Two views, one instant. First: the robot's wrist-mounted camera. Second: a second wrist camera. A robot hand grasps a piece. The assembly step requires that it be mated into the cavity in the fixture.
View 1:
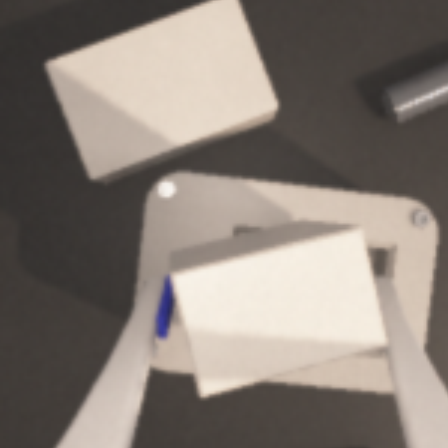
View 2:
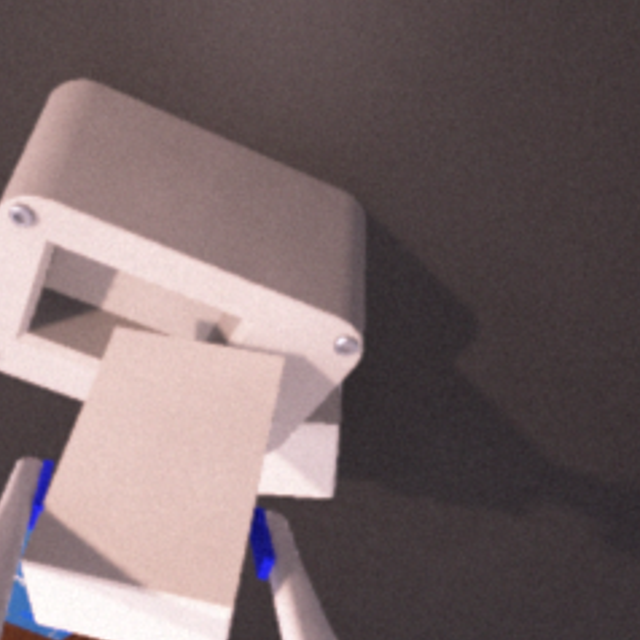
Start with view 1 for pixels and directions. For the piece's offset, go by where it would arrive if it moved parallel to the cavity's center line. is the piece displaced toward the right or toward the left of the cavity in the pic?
toward the left
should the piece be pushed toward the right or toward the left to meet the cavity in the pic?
toward the right
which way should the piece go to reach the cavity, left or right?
right
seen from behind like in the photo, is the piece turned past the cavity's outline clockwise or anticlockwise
anticlockwise
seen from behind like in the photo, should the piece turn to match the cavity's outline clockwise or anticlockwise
clockwise
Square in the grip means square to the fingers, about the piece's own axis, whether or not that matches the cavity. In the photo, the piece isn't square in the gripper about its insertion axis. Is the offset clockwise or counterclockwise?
Counterclockwise
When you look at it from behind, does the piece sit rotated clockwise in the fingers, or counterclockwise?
counterclockwise
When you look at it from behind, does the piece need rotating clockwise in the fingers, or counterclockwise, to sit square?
clockwise
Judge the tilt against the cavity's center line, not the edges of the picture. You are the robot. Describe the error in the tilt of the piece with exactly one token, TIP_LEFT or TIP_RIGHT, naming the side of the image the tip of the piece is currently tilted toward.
TIP_LEFT
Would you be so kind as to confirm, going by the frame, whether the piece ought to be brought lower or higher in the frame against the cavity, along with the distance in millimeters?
Lower, 5 mm
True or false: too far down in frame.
False
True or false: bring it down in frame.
True
